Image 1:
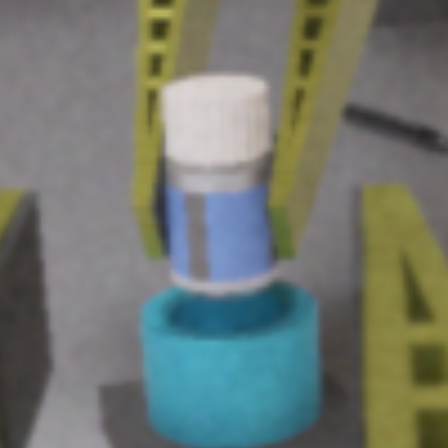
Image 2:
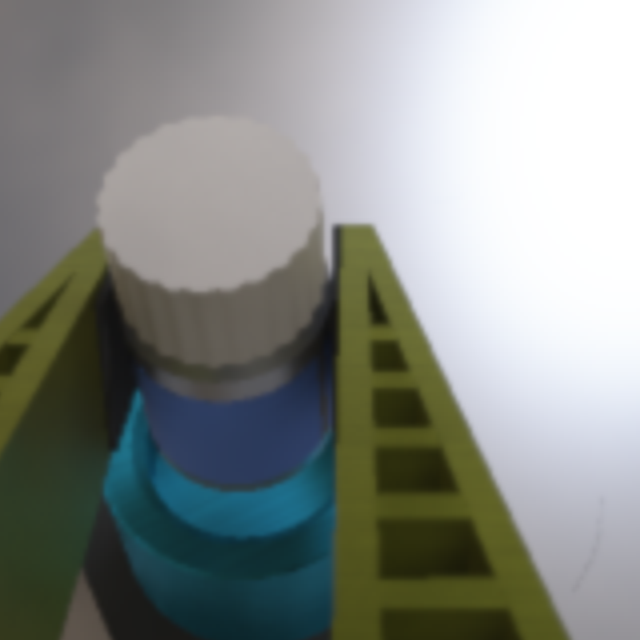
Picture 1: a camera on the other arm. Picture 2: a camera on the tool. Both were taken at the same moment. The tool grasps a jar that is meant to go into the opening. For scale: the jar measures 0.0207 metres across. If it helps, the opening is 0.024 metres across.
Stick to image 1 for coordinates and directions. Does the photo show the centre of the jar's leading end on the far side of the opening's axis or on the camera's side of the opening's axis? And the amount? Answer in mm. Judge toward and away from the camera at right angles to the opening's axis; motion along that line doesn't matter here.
0.2 mm to the far side
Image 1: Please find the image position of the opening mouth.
(228, 306)
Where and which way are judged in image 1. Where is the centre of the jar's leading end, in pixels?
(226, 282)
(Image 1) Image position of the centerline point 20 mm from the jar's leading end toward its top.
(220, 185)
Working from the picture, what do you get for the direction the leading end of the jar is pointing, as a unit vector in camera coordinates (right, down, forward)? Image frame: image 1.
[0.03, 0.94, 0.33]
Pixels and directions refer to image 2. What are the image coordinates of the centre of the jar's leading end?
(244, 415)
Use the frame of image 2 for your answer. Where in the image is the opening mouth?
(247, 434)
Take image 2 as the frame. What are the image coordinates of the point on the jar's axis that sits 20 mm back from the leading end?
(228, 318)
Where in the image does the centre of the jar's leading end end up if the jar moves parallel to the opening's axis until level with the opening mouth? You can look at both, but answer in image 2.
(247, 436)
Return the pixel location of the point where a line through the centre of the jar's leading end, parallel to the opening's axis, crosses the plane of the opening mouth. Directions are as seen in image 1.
(228, 306)
